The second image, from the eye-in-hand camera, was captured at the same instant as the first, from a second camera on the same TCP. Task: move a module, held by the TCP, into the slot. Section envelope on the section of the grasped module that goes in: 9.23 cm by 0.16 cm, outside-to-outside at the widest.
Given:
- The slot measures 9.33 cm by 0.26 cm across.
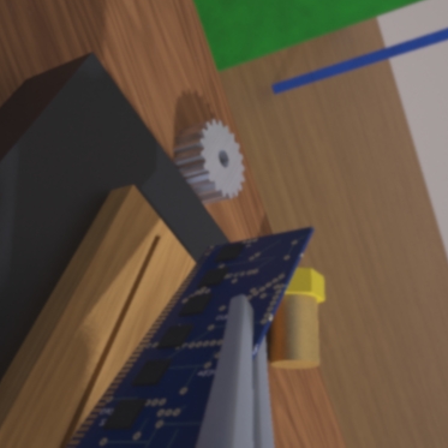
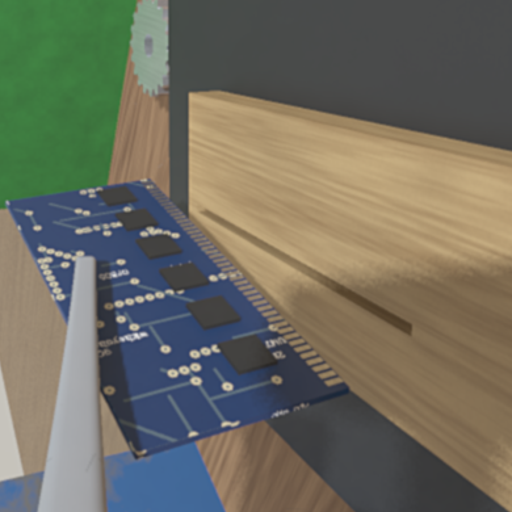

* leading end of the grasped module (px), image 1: [147, 334]
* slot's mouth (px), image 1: [111, 339]
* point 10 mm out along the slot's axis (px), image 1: [135, 336]
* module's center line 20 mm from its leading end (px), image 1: [197, 328]
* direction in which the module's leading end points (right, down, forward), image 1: [-0.85, 0.23, 0.48]
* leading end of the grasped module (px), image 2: [227, 261]
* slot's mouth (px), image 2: [278, 254]
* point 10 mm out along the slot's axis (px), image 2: [244, 259]
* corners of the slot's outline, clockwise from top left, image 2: [199, 205], [407, 321], [406, 334], [199, 213]
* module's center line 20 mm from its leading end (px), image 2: [155, 276]
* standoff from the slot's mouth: 1.5 cm
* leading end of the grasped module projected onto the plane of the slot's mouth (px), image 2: [278, 254]
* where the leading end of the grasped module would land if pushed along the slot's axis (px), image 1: [111, 339]

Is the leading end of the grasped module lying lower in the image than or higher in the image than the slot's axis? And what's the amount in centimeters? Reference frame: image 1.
0.0 cm

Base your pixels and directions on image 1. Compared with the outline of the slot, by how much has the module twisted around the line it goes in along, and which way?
Clockwise, 14°.

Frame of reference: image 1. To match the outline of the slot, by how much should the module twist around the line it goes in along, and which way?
Anticlockwise, 14°.

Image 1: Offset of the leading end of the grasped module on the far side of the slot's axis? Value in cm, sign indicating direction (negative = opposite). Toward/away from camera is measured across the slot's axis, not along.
0.0

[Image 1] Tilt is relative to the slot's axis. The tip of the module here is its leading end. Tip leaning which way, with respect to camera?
Away from the camera.
